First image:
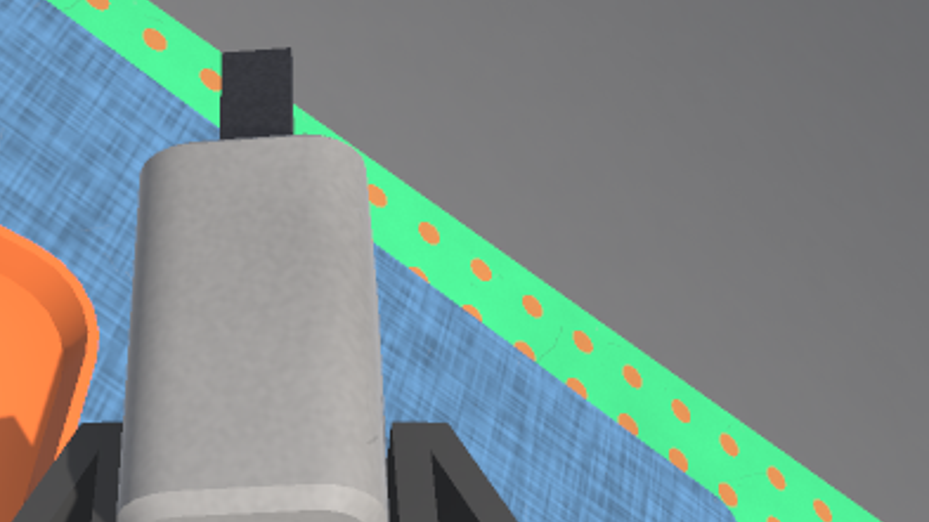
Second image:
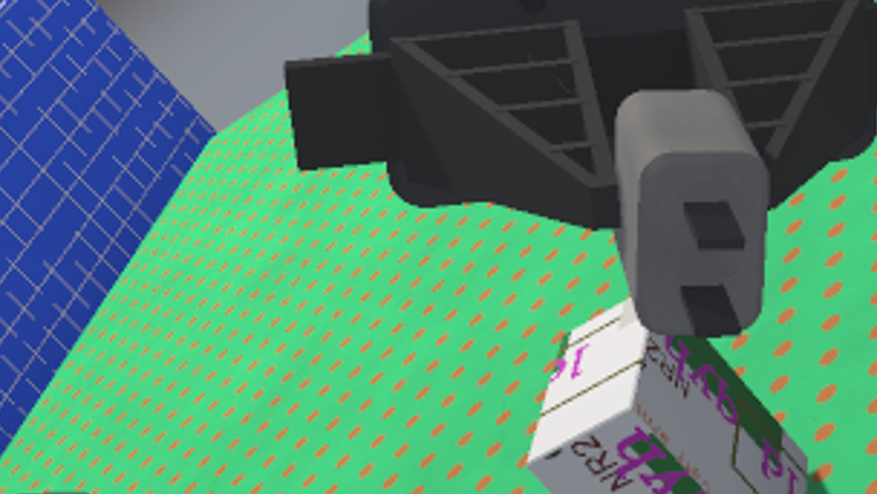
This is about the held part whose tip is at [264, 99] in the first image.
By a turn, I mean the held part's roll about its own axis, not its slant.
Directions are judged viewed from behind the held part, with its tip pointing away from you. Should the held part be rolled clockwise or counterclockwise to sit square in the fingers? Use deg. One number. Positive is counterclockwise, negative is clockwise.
-6
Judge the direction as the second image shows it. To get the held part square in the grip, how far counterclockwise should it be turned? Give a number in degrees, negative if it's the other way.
6
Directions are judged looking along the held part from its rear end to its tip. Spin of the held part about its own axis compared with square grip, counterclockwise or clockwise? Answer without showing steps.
Counterclockwise
